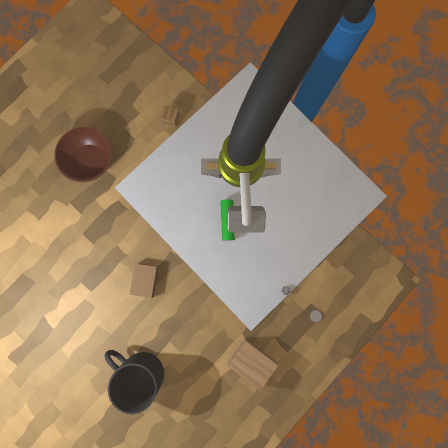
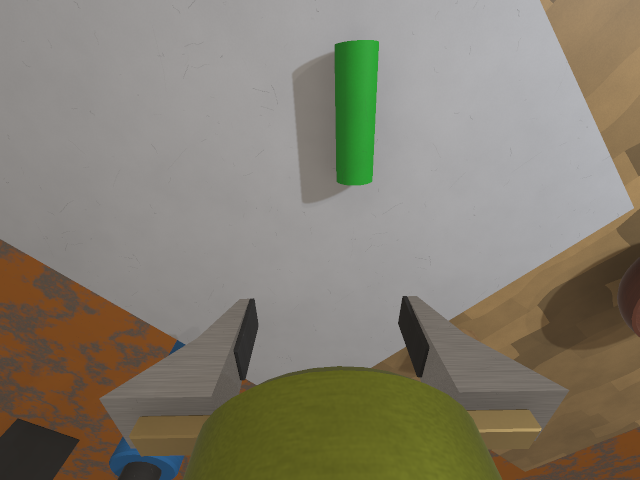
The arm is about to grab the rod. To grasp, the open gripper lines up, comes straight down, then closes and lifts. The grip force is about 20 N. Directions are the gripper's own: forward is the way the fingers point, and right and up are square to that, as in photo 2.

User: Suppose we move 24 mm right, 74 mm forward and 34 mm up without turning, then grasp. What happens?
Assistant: The fingers miss it, and close on air.

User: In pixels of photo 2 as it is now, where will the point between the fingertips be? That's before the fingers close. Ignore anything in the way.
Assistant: [361, 188]

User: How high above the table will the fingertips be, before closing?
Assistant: 34 mm

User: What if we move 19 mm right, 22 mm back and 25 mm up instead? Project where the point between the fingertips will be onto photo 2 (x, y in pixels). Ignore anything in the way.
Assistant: [387, 299]

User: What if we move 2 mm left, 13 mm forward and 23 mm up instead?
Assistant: [322, 252]
